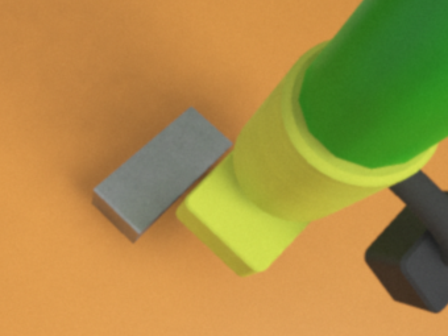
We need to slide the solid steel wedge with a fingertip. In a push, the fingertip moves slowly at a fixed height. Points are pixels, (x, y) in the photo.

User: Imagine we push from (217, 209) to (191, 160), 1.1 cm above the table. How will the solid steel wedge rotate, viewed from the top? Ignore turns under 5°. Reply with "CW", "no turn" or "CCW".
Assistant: CCW
